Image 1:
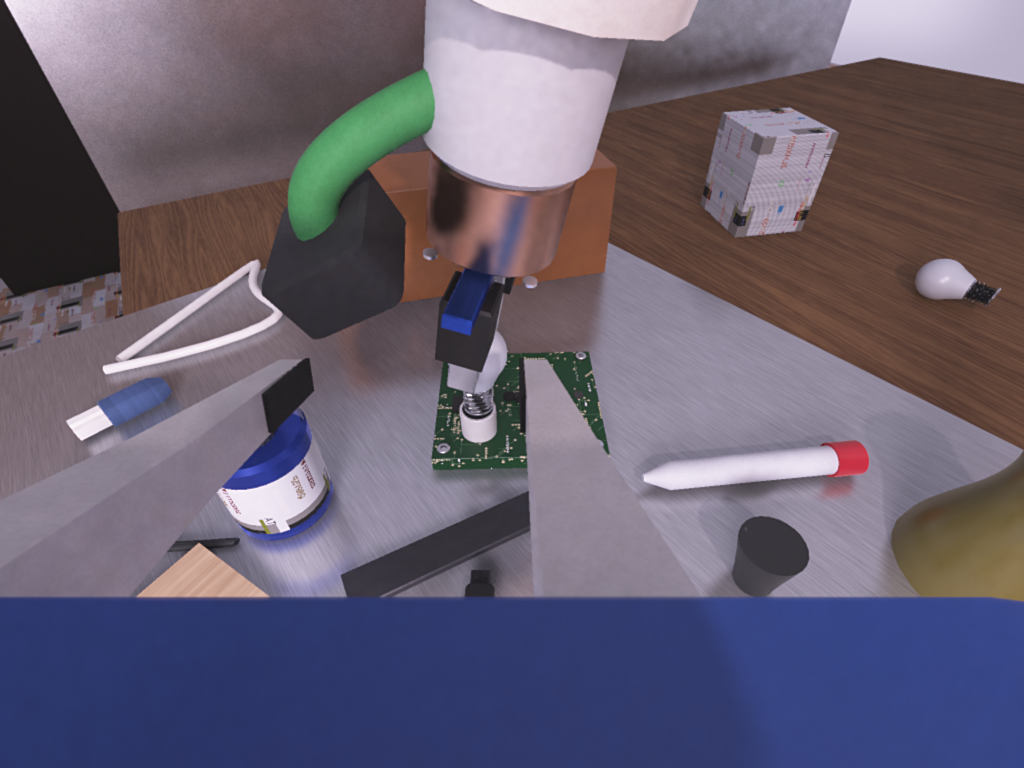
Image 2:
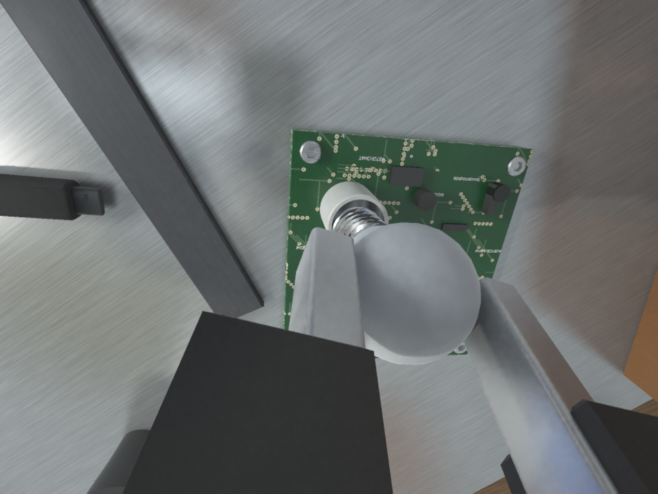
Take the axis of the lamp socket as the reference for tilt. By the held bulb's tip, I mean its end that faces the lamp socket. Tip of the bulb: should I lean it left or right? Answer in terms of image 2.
Right.
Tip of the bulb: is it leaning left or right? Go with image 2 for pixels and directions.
Left.
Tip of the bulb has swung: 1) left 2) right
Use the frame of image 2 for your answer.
1
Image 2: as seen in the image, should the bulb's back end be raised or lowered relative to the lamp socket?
it should be raised.
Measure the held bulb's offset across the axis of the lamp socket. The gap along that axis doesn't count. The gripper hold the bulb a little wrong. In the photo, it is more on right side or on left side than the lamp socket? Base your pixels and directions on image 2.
Left side
